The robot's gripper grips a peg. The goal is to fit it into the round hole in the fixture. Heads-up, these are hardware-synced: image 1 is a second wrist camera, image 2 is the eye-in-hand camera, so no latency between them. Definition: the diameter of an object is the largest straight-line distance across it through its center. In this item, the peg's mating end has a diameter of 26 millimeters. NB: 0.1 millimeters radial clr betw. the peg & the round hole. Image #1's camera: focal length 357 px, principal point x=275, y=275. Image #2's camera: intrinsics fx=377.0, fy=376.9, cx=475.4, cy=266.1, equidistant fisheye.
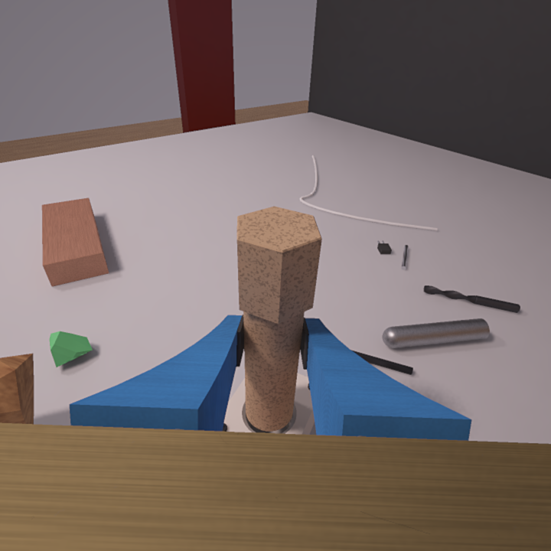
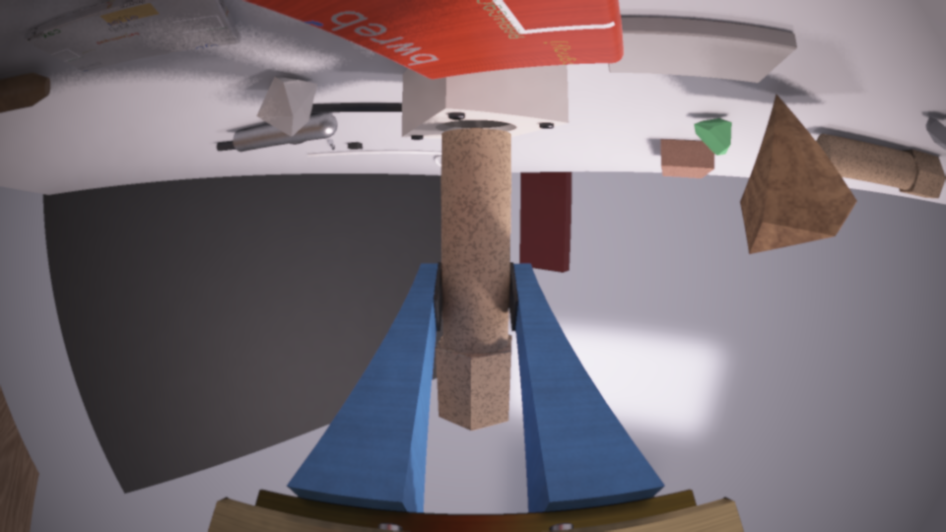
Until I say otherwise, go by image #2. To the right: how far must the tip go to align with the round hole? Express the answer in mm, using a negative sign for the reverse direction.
0
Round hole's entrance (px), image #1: x=269, y=411
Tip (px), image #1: x=269, y=408
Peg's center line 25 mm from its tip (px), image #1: x=270, y=380
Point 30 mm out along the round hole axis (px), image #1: x=270, y=377
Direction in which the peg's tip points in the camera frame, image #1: [-0.04, 0.80, 0.59]
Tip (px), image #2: x=476, y=134
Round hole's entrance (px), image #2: x=476, y=127
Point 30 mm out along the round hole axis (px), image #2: x=476, y=206
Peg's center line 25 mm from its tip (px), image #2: x=476, y=200
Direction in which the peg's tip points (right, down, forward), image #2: [0.00, -0.98, -0.19]
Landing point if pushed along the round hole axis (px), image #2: x=476, y=127
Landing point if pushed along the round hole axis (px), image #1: x=269, y=411
